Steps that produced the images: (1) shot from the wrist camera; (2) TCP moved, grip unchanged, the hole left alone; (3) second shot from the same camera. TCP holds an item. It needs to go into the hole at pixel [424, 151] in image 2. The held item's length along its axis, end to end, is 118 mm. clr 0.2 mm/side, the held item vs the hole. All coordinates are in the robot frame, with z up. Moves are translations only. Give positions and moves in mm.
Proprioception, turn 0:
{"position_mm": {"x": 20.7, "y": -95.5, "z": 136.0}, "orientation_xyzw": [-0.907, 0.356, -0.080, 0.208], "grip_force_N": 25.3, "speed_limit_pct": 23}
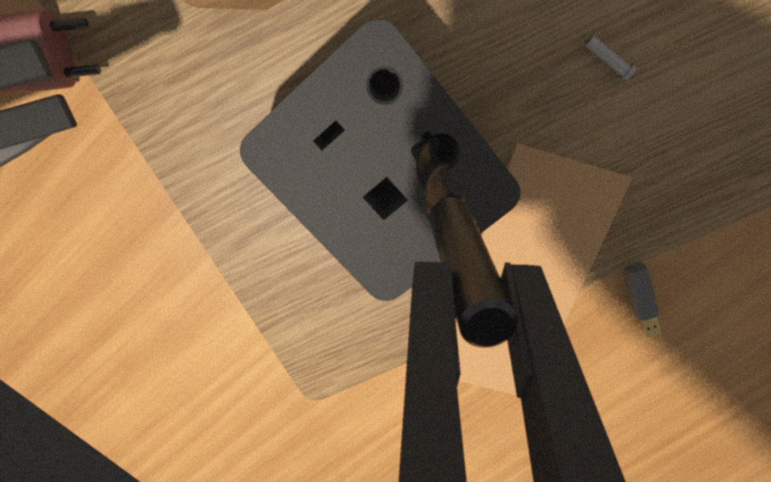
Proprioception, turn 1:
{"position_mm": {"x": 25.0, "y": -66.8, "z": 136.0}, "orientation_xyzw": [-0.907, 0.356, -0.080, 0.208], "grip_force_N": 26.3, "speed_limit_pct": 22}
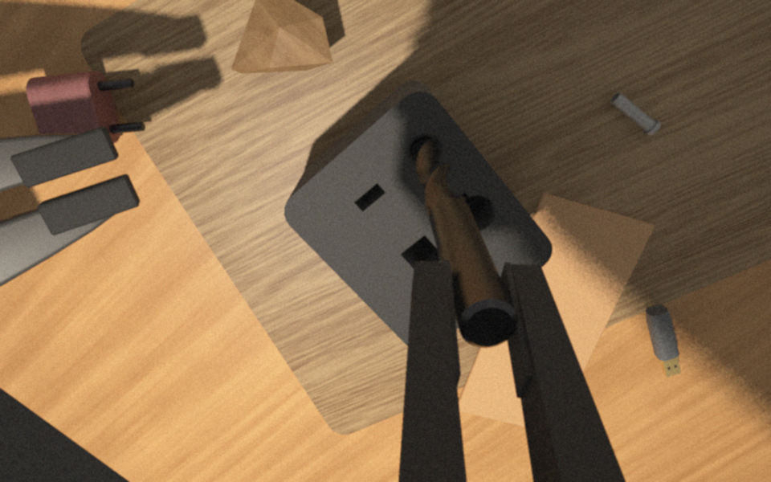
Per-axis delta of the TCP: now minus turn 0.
{"x": 4.3, "y": 28.7, "z": 0.0}
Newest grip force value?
26.3 N
